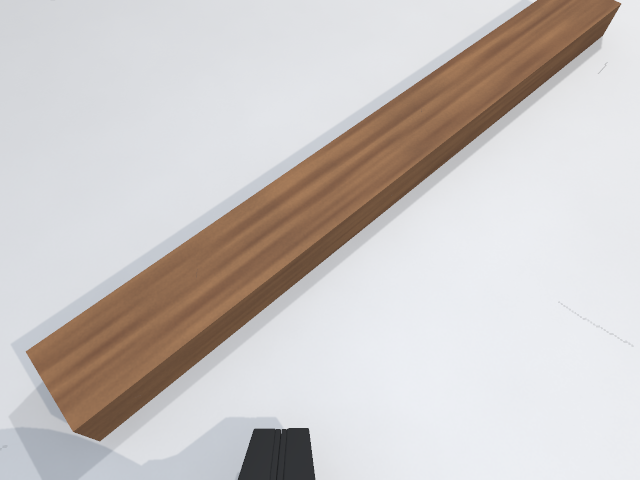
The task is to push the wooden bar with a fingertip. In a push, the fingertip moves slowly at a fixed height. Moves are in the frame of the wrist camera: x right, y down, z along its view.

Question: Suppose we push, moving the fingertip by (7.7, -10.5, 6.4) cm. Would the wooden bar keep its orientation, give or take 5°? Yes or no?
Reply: Yes
